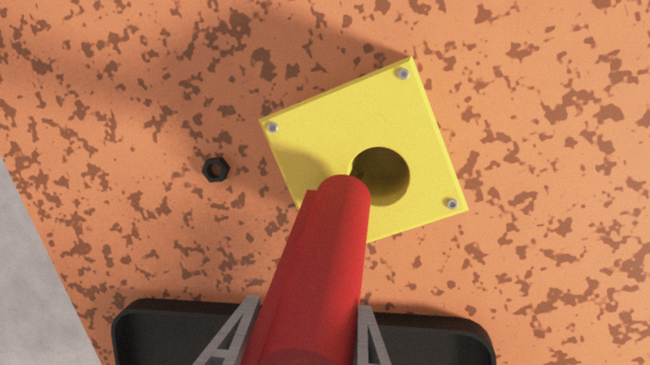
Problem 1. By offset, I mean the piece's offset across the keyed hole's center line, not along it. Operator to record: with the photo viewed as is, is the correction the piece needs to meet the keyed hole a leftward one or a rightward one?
Rightward
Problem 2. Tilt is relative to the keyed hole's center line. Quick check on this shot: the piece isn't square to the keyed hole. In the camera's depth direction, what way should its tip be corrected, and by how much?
Away from the camera, 10°
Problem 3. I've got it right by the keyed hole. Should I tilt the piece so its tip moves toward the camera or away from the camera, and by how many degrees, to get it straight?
Tip away from the camera, 10°
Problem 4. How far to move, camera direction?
11.5 mm toward the camera.
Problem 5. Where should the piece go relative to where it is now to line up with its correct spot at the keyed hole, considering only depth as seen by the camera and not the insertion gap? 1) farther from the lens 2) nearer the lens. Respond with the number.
2
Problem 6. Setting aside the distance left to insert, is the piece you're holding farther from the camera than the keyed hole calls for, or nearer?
Farther
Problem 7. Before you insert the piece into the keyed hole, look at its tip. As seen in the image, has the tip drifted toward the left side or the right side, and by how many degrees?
The left side, 5 degrees
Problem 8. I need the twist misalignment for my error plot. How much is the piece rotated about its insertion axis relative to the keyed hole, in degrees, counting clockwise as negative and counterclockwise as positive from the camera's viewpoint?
-27°
